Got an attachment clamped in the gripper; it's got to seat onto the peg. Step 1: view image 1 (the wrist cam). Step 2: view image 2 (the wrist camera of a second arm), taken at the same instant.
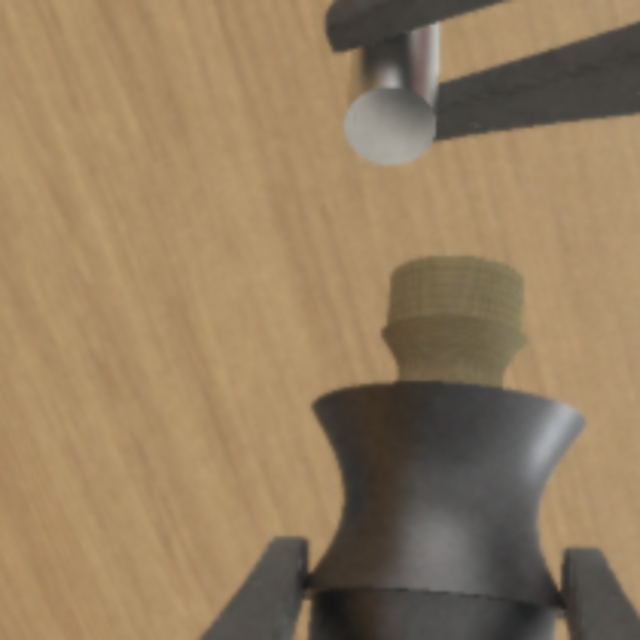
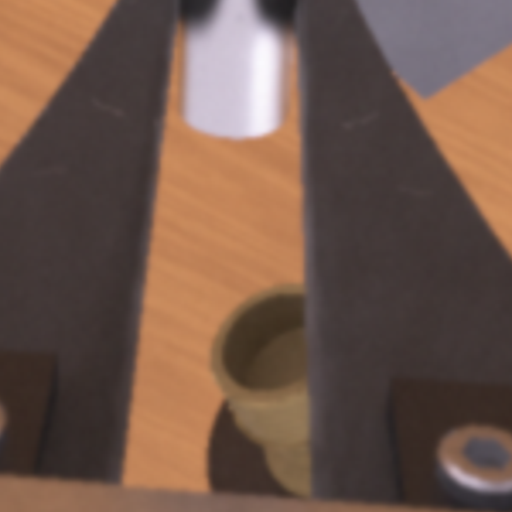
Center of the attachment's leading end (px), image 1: [457, 278]
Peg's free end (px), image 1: [390, 126]
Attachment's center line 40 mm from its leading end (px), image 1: [434, 573]
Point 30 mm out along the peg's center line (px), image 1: [380, 269]
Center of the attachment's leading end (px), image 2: [275, 340]
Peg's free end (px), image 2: [232, 106]
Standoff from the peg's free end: 27.6 mm
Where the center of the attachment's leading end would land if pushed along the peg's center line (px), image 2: [288, 150]
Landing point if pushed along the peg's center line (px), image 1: [459, 147]
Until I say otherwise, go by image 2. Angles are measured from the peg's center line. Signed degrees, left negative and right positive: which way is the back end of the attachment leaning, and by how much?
+25.6°
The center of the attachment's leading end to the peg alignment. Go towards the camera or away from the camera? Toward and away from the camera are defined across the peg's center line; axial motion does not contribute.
Away
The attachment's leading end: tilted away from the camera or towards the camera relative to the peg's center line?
Towards
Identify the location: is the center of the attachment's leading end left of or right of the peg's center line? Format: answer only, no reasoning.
Right
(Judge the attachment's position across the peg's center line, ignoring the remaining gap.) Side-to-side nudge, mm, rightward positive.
-6.6 mm
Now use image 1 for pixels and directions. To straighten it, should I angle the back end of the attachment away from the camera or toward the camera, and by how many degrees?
Toward the camera, 28.0 degrees
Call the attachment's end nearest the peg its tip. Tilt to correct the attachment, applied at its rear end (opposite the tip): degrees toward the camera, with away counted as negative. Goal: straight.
28.0°
